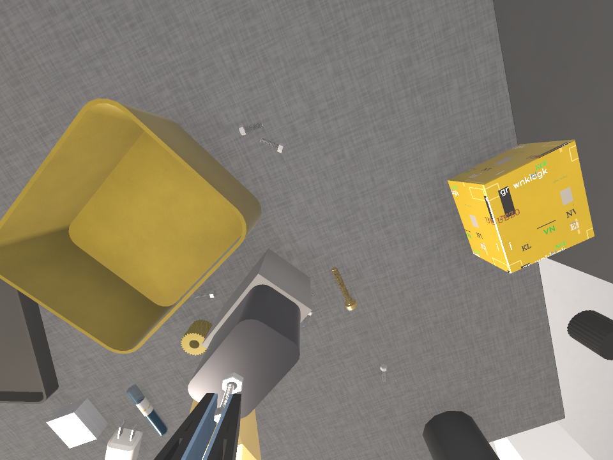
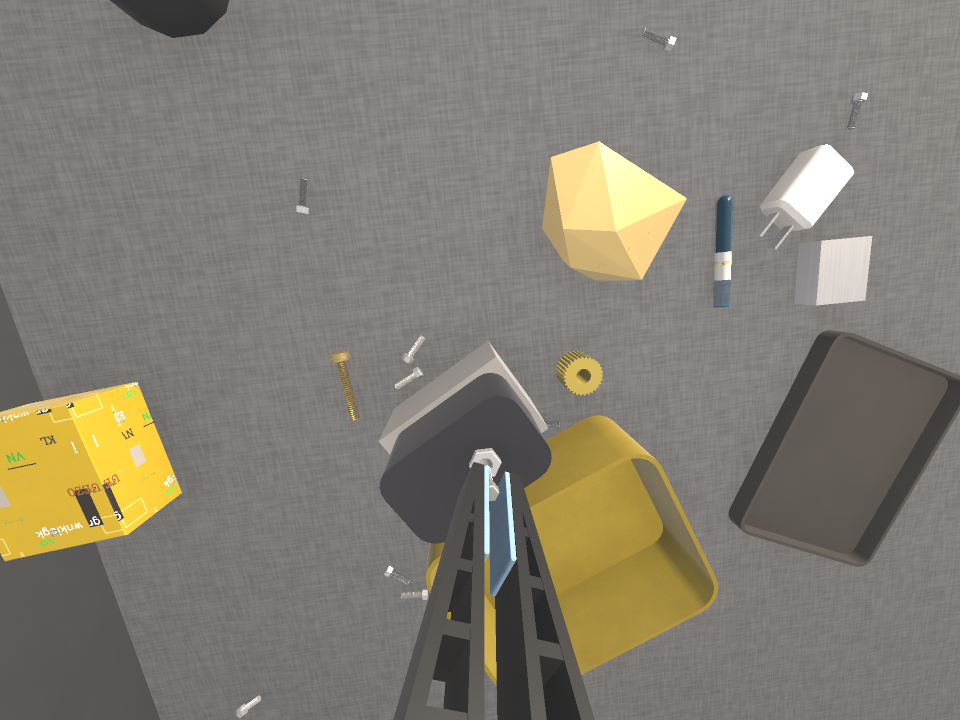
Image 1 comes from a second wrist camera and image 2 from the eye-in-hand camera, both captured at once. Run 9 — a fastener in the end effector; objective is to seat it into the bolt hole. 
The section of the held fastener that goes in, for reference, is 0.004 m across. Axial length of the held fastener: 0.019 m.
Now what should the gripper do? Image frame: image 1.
Move the fastener 0.7 mm right and 0.9 mm away from the camera. Then push it straight in.
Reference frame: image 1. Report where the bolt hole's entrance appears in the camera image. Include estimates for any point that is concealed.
(231, 385)
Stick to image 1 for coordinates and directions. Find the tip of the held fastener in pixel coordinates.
(230, 386)
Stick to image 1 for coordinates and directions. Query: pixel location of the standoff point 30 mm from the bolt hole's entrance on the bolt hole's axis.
(213, 443)
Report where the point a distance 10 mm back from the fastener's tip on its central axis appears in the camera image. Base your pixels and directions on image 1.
(225, 402)
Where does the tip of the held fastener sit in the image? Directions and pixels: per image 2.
(485, 469)
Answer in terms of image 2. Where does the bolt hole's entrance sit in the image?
(485, 465)
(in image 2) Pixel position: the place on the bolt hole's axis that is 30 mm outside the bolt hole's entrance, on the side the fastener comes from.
(492, 507)
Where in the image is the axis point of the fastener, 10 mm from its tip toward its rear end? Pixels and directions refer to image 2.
(487, 482)
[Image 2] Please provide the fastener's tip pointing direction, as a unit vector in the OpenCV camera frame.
[-0.08, -0.20, 0.98]
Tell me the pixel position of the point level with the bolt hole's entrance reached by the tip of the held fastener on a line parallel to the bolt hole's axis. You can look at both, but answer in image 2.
(485, 467)
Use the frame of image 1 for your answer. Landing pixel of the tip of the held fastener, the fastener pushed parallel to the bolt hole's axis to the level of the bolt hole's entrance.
(231, 384)
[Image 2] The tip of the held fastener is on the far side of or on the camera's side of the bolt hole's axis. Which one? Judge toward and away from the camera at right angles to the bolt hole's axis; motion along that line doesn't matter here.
far side
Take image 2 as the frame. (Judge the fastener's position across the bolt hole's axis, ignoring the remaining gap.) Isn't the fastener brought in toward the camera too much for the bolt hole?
No
